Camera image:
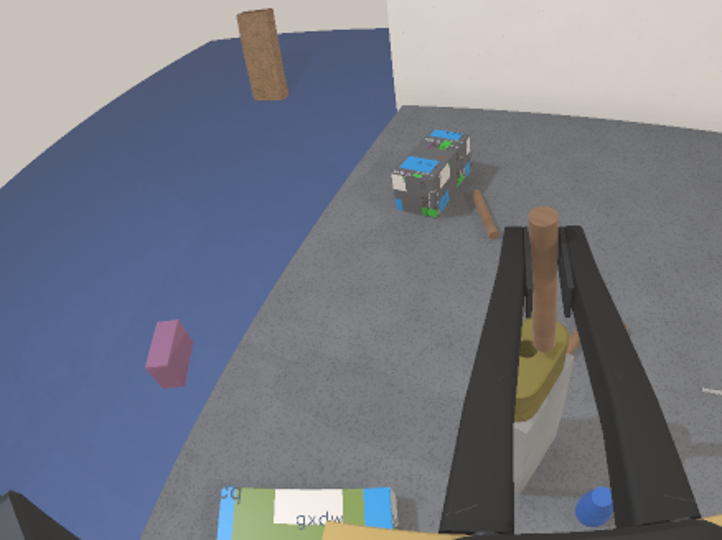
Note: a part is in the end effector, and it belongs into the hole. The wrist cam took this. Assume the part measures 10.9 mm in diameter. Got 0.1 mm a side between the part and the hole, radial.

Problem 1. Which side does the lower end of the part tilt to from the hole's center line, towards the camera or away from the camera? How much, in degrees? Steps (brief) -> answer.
Lower end at (544, 342)
50 mm back along its center line: (544, 274)
If it were straight, that would be at (552, 270)
The difference has a component of 4.9 px towards the camera
At about 1.73 px/mm, that's 4.9 / 1.73 = 2.8 mm
Its back end leans asin(2.8 / 50) = 3° that way, so its lower end points away from the camera
=> Away, 3°

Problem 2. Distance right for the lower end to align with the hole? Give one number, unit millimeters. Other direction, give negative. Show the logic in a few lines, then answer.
Lower end at (544, 342), hole at (527, 348)
Gap along the axis ≈ 6.5 mm
Pushed straight in, it lands at (543, 350)
Its miss has a component of 16.4 px right
Scale that way ≈ 2.02 px/mm
Offset = 16.4 / 2.02 = 8.1 mm
=> -8.1

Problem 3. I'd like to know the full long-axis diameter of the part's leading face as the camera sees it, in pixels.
22 px

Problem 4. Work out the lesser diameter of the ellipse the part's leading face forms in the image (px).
18 px

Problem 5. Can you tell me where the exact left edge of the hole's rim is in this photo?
(515, 347)

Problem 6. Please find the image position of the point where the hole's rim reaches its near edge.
(525, 357)

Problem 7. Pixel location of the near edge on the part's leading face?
(543, 352)

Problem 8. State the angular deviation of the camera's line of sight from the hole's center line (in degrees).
35°
